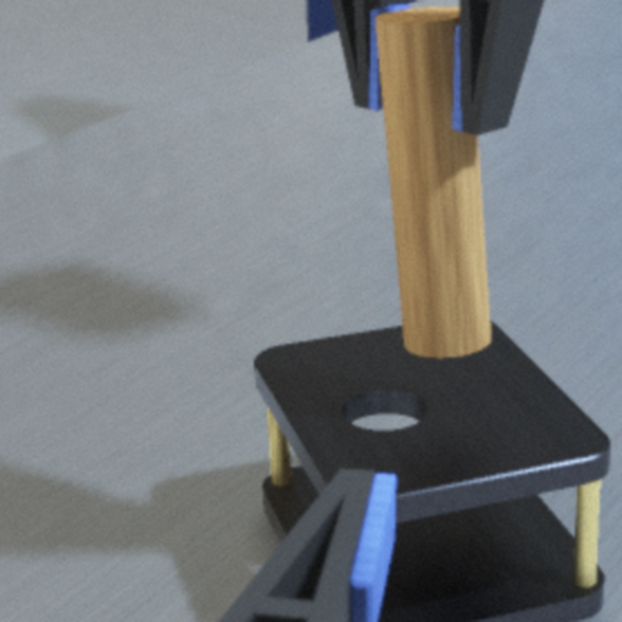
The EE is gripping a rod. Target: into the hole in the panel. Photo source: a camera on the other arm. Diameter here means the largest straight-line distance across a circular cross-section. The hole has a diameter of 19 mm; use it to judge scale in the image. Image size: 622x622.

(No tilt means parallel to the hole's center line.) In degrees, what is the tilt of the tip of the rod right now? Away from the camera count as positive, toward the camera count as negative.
-4°

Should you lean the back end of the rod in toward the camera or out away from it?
toward

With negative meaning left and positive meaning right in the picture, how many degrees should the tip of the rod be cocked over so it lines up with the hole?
-4°

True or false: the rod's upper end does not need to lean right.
false

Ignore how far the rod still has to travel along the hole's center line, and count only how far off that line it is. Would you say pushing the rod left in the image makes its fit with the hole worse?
No
